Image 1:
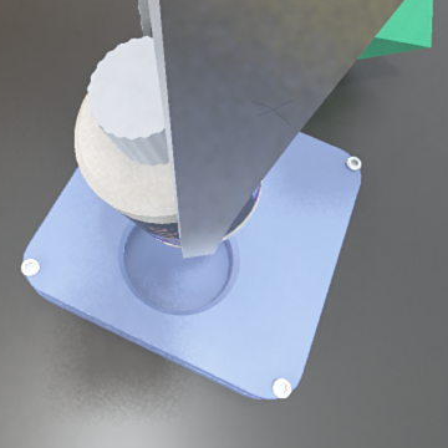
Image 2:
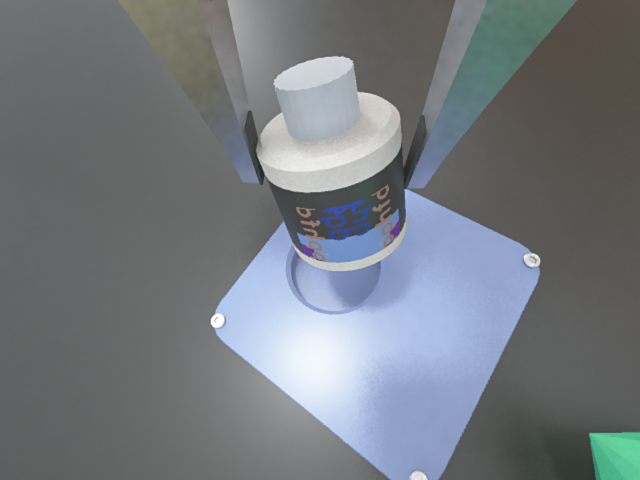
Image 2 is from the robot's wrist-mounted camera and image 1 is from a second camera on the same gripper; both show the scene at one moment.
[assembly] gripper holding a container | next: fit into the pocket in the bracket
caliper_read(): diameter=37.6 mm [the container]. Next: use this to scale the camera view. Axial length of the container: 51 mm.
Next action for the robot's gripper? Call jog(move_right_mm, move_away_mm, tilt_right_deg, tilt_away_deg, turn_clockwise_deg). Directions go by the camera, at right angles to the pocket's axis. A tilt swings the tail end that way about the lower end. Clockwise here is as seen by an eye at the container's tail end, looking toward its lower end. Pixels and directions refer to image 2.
jog(-7.9, 2.7, 2, -22, 0)

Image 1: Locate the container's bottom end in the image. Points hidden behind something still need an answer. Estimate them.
(194, 184)

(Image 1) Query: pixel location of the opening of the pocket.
(179, 254)

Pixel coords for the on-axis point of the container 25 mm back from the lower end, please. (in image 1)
(174, 149)

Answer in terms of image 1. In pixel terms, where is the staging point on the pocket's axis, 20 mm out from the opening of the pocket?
(187, 233)

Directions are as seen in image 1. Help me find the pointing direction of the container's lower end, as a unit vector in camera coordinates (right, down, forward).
[0.26, 0.20, 0.95]

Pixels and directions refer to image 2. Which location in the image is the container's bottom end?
(348, 230)

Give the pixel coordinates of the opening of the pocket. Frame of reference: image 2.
(334, 264)

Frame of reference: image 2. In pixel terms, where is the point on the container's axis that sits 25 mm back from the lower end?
(334, 168)

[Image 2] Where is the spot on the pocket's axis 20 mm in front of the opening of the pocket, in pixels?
(329, 247)

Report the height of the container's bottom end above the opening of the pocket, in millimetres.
36.3

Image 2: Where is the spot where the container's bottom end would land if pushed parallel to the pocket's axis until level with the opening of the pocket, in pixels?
(353, 266)

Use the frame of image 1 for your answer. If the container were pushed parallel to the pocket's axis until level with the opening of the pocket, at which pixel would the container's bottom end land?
(178, 232)
